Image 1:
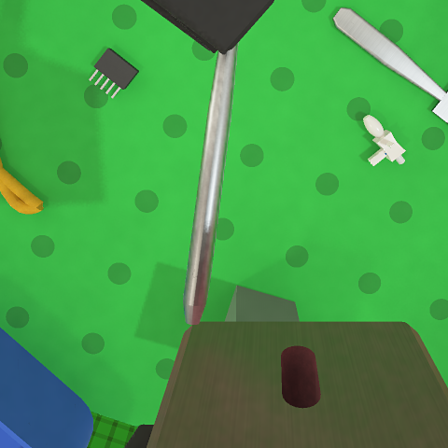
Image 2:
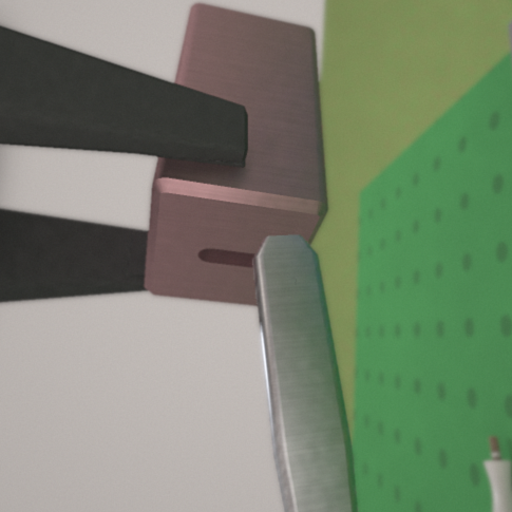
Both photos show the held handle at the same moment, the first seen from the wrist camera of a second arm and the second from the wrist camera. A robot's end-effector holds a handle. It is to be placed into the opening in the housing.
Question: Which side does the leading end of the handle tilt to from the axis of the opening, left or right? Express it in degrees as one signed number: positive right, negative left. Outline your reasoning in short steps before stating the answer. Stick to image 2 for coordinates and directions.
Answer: Leading end at [282, 238]
30 mm back along its center line: [307, 412]
If it were straight, that would be at [282, 406]
The difference has a component of 27.9 px right
At about 6.55 px/mm, that's 27.9 / 6.55 = 4.3 mm
Its rear end leans asin(4.3 / 30) = 8° that way, so its leading end points left
Final answer: -8
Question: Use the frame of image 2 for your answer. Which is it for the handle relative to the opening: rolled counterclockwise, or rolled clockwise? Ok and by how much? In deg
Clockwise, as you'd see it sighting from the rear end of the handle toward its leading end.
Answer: Counterclockwise, 4°
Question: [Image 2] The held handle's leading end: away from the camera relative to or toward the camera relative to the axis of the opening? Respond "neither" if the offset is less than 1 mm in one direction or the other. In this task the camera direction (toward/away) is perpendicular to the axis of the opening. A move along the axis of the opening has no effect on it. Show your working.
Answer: Image 2: leading end at [282, 238], opening at [231, 258]
Image 1: leading end at [193, 315], opening at [299, 373]
Let g be the gap along the axis, d the offset away from image 2's camera, and s the offset to the right in image 2
s ≈ 10.1 mm
In image 2 it looks -4.3 mm out along the axis: 0.85 g + 0.53 d - 0.03 s = -4.3
In image 1 it looks -18.1 mm across the axis (right is positive): 0.98 d - 0.22 s = -18.1
Solving: g = 5.4 mm, d = -16.2 mm
Final answer: Toward
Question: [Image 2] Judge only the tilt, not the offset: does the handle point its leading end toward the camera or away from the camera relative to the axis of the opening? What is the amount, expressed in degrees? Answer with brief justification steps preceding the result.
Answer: If it were straight, the handle would be seen about 56° from end-on
It's seen about 67° from end-on
Its rear end leans 67 - 56 = 11° away from the camera, so its leading end points toward the camera
Final answer: Toward, 11°
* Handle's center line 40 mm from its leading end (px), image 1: [223, 88]
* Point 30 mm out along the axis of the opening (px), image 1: [295, 188]
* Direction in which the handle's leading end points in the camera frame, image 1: [-0.13, 0.99, -0.05]
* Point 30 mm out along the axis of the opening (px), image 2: [219, 403]
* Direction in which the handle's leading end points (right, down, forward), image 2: [-0.14, -0.86, 0.48]
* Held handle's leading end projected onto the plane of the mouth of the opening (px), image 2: [282, 214]
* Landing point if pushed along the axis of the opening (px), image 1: [195, 345]
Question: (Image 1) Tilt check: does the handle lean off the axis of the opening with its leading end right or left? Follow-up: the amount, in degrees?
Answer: Left, 9°
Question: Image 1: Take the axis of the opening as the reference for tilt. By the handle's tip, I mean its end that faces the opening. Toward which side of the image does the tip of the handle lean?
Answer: Left
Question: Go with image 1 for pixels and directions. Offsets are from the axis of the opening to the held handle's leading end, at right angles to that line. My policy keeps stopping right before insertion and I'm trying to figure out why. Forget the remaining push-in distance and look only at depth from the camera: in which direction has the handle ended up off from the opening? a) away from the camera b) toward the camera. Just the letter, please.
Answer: a
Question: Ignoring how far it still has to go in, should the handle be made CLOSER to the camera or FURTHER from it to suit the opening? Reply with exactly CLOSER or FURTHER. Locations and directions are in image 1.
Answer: CLOSER
